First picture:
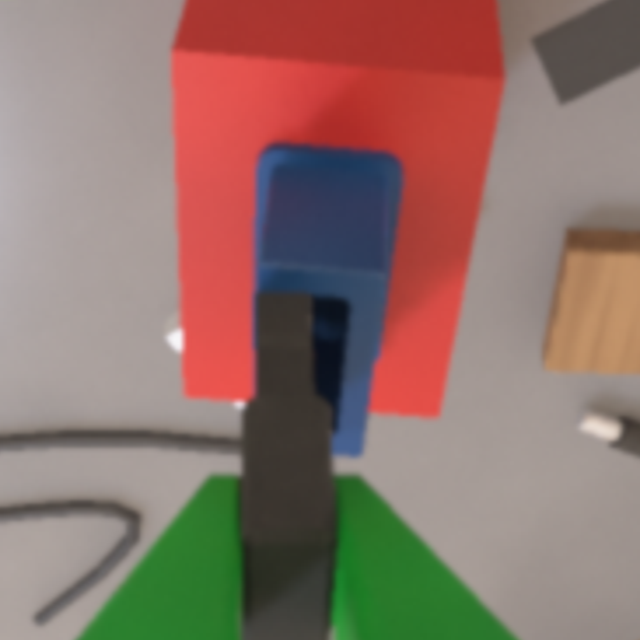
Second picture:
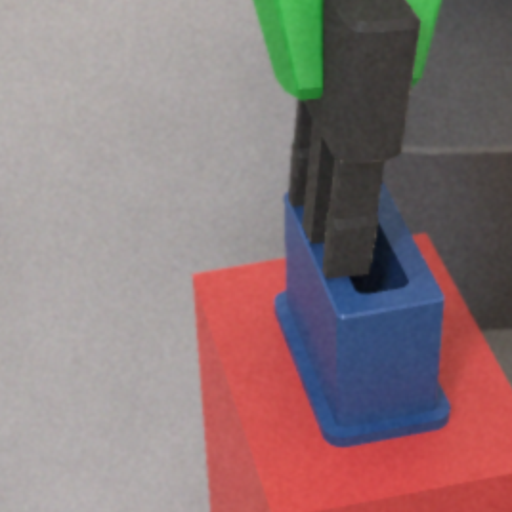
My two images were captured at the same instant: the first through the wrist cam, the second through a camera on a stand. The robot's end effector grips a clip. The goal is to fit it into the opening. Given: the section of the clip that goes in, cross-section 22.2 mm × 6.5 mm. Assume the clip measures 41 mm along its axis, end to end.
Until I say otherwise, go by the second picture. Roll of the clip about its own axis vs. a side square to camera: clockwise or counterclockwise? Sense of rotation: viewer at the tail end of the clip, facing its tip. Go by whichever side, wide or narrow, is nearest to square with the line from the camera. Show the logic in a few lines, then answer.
Across its tip, its midline runs from (306,237) to (348,232)
Square to the camera, that would run from (305,232) to (349,237)
So it's rolled about 21° counterclockwise
Answer: Counterclockwise

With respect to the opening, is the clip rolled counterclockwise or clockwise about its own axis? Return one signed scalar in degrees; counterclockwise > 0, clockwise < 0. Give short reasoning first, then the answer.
Across its tip, its midline runs from (306,237) to (348,232)
Matched to the opening, that would run from (305,237) to (348,232)
So it's rolled about 1° counterclockwise
Answer: 1

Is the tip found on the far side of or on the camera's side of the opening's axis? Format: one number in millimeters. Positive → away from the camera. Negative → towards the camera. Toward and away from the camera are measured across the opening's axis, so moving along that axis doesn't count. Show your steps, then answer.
The second picture: tip at (327,234), opening at (360,241)
The first picture: tip at (280,356), opening at (314,369)
Let g be the gap along the axis, d the offset away from the second picture's camera, and s the offset to the right in the second picture
s ≈ -4.8 mm
In the second picture it looks 0.9 mm out along the axis: 0.79 g + 0.61 d + 0.01 s = 0.9
In the first picture it looks -1.4 mm out along the axis: 0.65 g - 0.73 d + 0.21 s = -1.4
Solving: g = 0.5 mm, d = 1.0 mm
Answer: 1.0

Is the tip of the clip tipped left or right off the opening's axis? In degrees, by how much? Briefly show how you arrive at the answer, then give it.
Tip at (327,234)
30 mm back along its center line: (348,53)
If it were straight, that would be at (328,55)
The difference has a component of 20.1 px right
At about 7.59 px/mm, that's 20.1 / 7.59 = 2.6 mm
Its tail end leans asin(2.6 / 30) = 5° that way, so its tip points left
Answer: Left, 5°

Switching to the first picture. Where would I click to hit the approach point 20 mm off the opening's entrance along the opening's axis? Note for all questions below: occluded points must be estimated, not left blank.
(304,482)

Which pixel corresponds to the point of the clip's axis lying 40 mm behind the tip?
(287,608)

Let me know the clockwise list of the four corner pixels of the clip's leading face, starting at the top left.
(254,291), (309,291), (304,414), (255,413)

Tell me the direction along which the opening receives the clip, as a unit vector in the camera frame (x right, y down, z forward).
[0.05, -0.76, 0.65]

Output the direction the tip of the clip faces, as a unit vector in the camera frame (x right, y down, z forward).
[-0.04, -0.77, 0.64]

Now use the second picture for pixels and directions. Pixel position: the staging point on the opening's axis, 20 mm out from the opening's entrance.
(362,125)

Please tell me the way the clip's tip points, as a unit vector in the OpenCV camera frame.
[-0.02, 0.76, 0.65]

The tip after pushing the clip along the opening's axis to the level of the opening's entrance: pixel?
(327,237)

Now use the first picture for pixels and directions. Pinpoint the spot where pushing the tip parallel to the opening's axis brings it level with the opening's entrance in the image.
(281,353)

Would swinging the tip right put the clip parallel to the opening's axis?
Yes
